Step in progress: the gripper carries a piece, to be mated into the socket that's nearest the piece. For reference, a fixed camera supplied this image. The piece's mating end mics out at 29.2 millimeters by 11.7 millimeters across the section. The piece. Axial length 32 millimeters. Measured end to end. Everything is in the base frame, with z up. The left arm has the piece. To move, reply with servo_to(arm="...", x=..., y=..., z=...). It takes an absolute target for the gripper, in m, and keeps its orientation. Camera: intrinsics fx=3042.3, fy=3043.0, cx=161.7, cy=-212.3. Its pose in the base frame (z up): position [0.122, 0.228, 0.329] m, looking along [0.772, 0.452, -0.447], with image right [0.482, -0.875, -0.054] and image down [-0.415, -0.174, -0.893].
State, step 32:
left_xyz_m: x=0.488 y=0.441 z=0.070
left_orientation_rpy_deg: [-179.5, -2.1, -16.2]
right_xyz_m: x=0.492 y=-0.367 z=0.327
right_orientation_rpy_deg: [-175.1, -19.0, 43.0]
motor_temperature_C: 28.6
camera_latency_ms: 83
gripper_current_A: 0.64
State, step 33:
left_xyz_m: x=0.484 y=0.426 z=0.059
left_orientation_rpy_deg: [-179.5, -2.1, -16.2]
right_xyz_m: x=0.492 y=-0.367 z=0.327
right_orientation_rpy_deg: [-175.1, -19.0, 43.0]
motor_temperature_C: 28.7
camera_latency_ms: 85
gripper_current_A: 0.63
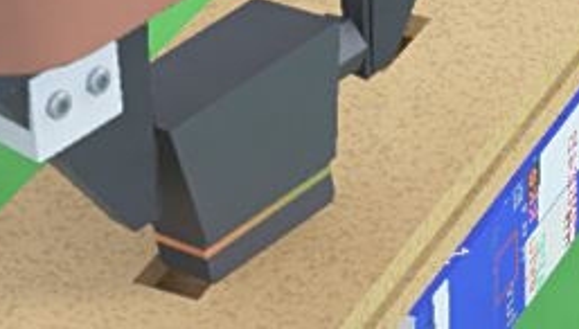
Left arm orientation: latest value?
[-179.5, -2.1, -16.2]
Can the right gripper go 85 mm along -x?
servo_to(arm="right", x=0.407, y=-0.367, z=0.327)
